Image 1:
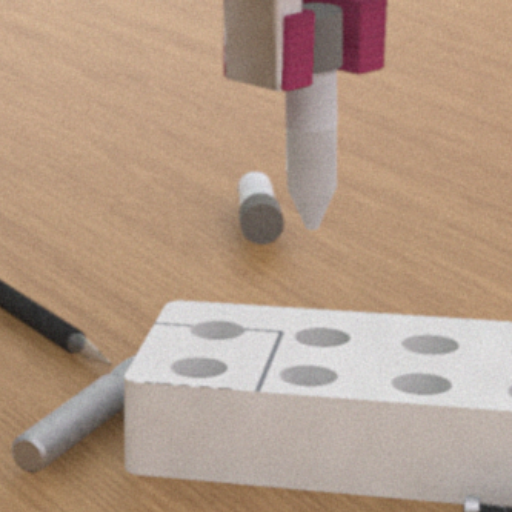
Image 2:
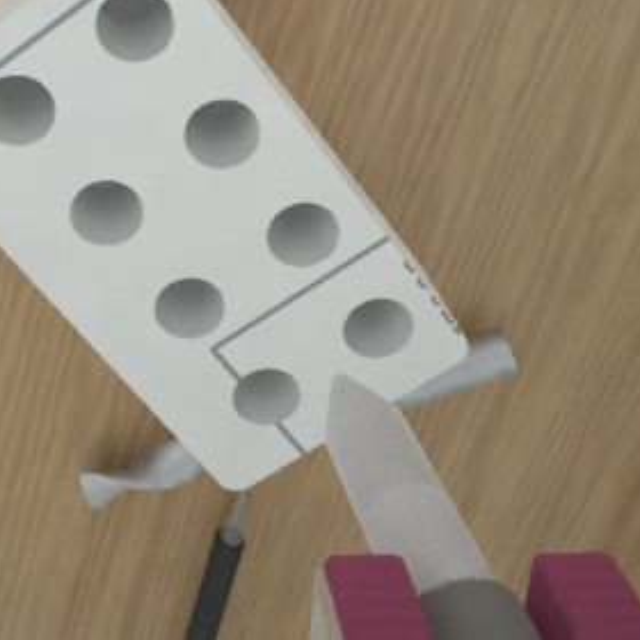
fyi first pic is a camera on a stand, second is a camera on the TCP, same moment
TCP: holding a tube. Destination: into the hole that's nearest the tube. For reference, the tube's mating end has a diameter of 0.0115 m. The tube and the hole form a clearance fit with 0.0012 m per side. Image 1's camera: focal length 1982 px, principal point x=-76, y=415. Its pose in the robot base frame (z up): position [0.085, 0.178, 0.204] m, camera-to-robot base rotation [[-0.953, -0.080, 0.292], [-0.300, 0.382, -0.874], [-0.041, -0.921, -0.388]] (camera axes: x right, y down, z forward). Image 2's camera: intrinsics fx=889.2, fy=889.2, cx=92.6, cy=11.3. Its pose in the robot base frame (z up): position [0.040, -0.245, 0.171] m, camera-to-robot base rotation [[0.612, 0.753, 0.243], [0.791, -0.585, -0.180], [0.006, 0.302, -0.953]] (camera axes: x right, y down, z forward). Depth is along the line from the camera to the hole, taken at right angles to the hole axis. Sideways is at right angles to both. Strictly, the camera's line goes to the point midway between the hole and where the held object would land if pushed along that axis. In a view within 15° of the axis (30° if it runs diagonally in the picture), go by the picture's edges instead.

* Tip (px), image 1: x=312, y=227
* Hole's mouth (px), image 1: x=308, y=375
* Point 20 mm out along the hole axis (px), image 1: x=311, y=296
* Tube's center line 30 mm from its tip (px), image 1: x=311, y=104
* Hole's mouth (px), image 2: x=303, y=235
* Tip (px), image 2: x=340, y=380
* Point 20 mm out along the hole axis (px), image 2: x=331, y=300
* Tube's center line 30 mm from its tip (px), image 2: x=425, y=554
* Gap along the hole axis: 3.6 cm
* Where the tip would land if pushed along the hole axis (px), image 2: x=289, y=249
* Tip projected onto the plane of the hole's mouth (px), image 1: x=307, y=369

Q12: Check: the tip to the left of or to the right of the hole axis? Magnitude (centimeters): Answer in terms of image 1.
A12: 0.0 cm

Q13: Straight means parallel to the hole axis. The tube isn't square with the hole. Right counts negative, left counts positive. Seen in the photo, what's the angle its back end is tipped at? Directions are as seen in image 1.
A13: 2°

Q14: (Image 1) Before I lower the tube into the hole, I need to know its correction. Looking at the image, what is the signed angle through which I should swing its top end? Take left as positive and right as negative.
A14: -2°

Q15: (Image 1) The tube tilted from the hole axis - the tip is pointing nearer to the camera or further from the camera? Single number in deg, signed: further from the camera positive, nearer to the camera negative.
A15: 3

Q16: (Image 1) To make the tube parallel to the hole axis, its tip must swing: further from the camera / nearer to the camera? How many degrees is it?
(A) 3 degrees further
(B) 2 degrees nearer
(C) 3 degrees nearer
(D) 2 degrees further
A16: C

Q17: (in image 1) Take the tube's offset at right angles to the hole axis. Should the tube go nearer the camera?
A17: Yes

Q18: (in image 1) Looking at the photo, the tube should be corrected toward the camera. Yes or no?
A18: Yes
